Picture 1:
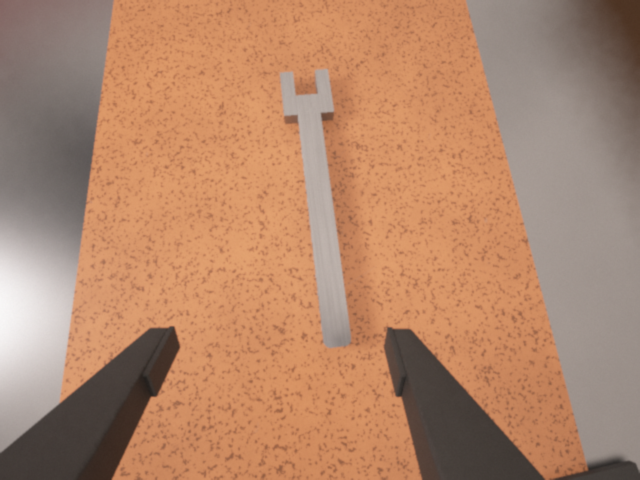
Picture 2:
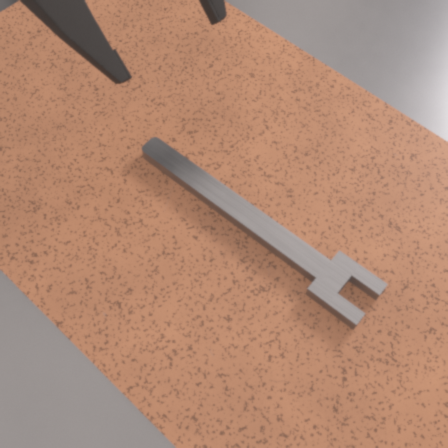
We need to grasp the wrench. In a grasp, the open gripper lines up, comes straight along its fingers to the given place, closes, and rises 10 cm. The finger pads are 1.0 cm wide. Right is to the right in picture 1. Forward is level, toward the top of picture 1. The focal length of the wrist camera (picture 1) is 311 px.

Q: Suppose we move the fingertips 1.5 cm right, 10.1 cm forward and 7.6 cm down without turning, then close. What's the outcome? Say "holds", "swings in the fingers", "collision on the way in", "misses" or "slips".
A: holds

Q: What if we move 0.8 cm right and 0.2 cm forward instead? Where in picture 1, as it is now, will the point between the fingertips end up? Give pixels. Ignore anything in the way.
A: (305, 329)

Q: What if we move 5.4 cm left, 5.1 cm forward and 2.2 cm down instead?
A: (169, 215)

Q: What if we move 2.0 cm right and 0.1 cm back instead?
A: (341, 339)

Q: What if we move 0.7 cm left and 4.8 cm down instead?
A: (276, 333)

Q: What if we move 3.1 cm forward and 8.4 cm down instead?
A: (296, 280)

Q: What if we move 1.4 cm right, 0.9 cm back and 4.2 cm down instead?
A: (322, 354)

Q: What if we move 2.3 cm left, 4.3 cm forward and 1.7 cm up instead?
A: (207, 197)
